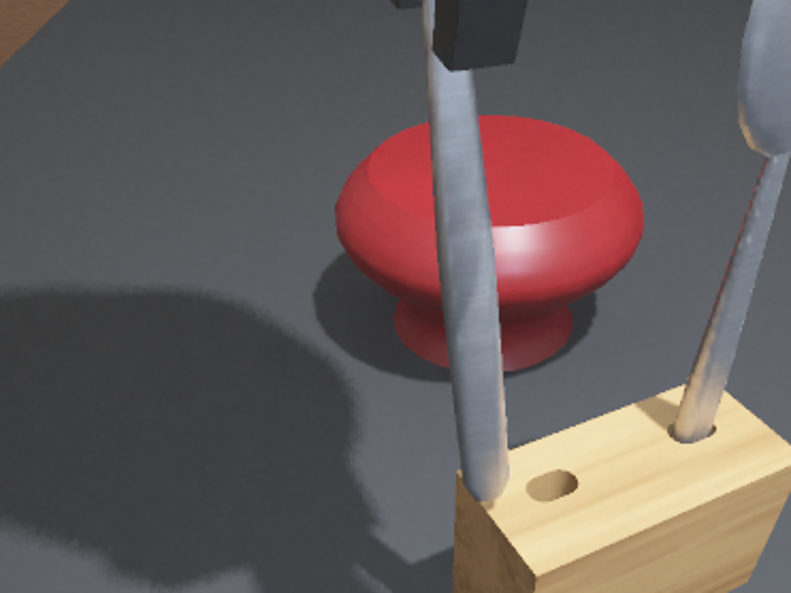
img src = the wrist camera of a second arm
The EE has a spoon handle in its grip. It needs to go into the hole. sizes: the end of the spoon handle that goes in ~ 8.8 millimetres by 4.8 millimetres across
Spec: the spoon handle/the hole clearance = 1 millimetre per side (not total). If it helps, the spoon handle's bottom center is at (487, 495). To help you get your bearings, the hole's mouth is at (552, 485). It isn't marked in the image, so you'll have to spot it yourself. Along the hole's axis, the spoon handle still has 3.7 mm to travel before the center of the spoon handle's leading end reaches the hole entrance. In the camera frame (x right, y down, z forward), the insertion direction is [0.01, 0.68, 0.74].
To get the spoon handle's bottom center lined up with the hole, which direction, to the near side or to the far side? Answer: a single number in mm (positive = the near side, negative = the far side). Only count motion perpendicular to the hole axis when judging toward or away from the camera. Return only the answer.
-8.0
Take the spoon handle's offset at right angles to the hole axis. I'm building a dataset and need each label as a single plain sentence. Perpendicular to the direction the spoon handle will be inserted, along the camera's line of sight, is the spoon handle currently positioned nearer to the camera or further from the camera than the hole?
It is positioned nearer to the camera.
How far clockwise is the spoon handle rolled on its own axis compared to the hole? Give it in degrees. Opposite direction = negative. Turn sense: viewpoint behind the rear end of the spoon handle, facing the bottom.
+18
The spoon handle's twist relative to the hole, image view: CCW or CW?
CW
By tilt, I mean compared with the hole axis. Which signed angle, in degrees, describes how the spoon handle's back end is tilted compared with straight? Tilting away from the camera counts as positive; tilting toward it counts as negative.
+8°
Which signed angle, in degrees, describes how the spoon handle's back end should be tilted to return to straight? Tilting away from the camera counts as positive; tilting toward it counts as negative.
-8°
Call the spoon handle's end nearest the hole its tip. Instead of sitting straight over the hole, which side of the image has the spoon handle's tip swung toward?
Right
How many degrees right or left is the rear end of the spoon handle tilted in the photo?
8° left.
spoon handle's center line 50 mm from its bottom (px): (463, 231)
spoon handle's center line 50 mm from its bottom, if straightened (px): (504, 254)
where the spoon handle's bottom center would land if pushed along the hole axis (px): (486, 509)
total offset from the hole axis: 14.4 mm
